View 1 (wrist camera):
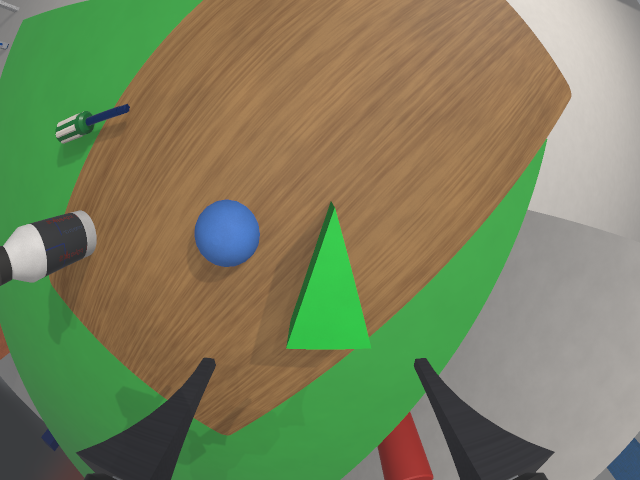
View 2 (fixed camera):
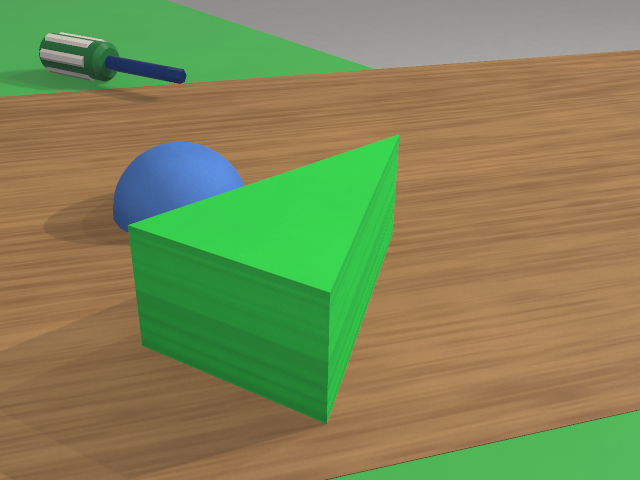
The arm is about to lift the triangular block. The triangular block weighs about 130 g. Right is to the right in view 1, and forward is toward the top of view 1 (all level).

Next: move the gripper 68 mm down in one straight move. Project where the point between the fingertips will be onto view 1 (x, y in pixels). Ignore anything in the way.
[314, 299]

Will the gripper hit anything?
No

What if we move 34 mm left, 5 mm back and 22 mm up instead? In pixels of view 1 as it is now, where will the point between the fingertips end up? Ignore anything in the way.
[230, 407]

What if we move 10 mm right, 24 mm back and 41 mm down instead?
[330, 352]
